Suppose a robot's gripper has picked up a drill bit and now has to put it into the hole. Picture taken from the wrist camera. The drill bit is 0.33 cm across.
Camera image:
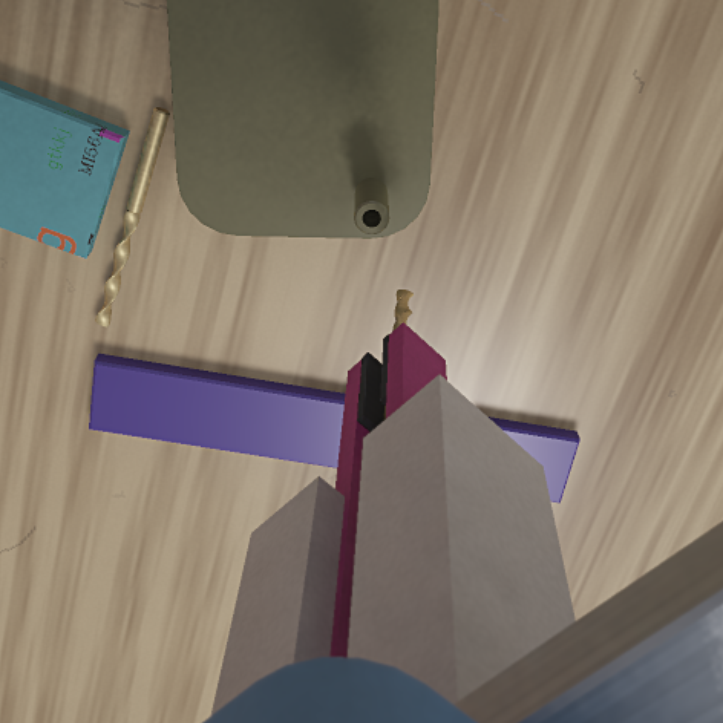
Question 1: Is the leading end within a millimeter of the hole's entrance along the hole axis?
No
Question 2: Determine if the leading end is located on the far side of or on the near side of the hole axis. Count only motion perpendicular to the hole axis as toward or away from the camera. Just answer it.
Far side
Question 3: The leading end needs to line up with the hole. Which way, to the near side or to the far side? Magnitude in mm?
Near side, 13.3 mm
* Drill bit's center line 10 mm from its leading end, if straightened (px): (407, 314)
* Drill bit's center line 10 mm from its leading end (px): (403, 314)
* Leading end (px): (405, 293)
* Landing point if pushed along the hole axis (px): (404, 281)
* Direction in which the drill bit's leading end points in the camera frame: [0.06, -0.41, 0.91]
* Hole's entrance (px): (371, 218)
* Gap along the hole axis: 5.9 mm
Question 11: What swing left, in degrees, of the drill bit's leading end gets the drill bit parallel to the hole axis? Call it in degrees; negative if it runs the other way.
+4
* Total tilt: 4 deg
